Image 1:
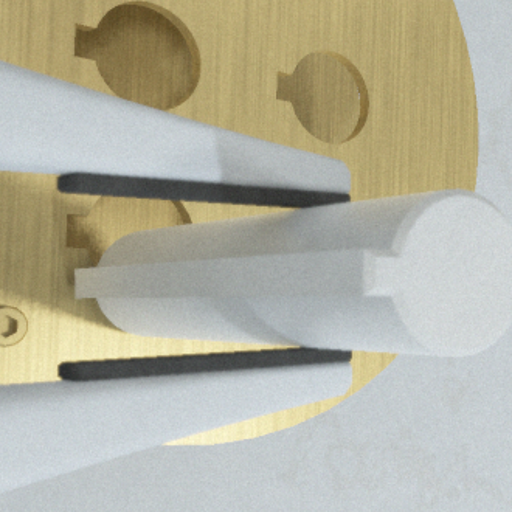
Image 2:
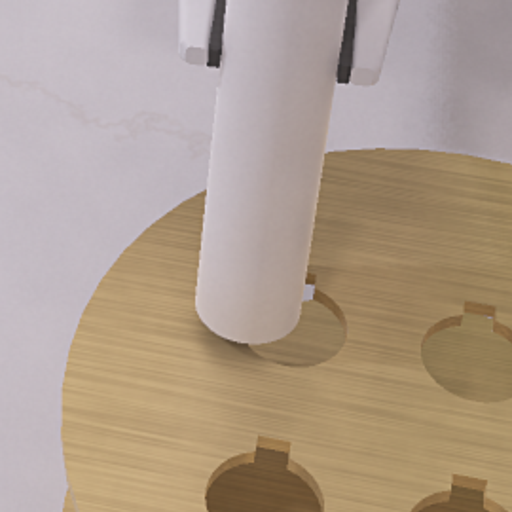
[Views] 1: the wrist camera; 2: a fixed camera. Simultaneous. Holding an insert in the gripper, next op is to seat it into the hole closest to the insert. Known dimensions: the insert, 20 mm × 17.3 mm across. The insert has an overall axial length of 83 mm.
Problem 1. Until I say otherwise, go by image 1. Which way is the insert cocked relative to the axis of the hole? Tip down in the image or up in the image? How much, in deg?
down, 0.5°
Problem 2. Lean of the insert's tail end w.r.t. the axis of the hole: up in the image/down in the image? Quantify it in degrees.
up, 0.5°
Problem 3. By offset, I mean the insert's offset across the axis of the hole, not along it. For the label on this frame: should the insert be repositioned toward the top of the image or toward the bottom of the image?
Top
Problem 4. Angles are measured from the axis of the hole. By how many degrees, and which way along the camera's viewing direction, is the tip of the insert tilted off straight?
4.7° away from the camera
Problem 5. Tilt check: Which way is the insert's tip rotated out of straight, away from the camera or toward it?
The tip is rotated 4.7° away from the camera.
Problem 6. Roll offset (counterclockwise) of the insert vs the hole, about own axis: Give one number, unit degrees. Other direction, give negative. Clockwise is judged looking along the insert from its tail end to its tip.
2.6
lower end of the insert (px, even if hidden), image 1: [149, 283]
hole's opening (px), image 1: [142, 236]
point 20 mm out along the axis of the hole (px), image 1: [204, 231]
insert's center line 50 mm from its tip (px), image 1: [303, 278]
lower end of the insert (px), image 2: [247, 309]
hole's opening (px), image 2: [292, 324]
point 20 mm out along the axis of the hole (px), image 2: [305, 242]
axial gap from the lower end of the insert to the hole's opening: 2.1 mm
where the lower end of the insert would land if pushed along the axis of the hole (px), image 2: [246, 317]
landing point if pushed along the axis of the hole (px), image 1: [142, 283]
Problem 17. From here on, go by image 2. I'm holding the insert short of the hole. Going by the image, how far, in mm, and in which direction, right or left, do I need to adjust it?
7.7 mm, right
